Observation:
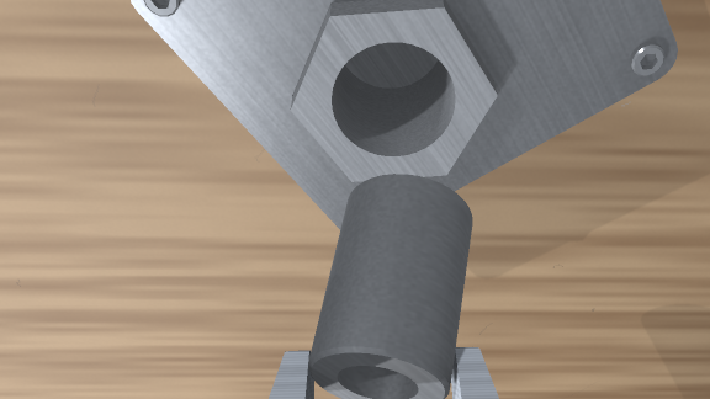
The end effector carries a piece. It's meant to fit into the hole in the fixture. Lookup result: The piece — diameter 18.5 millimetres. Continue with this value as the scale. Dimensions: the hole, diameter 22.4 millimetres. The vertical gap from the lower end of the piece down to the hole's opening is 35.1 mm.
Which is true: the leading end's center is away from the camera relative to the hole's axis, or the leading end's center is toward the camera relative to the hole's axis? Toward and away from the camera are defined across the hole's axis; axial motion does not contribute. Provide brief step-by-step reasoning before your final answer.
Leading end at [409, 216], hole at [393, 103]
Gap along the axis ≈ 35.1 mm
Pushed straight in, it lands at [401, 97]
Its miss has a component of 5.2 px toward the camera
Scale that way ≈ 5.12 px/mm
Offset = 5.2 / 5.12 = 1.0 mm
=> toward
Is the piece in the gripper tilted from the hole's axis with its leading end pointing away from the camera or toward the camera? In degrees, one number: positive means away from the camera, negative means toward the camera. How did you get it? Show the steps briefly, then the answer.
Leading end at [409, 216]
20 mm back along its center line: [386, 336]
If it were straight, that would be at [416, 313]
The difference has a component of 27.6 px away from the camera
At about 5.36 px/mm, that's 27.6 / 5.36 = 5.1 mm
Its tail end leans asin(5.1 / 20) = 15° that way, so its leading end points toward the camera
=> -15
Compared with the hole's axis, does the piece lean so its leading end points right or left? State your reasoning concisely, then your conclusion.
Leading end at [409, 216]
20 mm back along its center line: [386, 336]
If it were straight, that would be at [416, 313]
The difference has a component of 31.2 px left
At about 7.71 px/mm, that's 31.2 / 7.71 = 4.0 mm
Its tail end leans asin(4.0 / 20) = 12° that way, so its leading end points right
=> right
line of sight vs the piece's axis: 53°
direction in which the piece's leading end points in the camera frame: [0.16, -0.87, 0.46]
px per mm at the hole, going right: 5.5
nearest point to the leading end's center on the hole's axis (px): [399, 222]
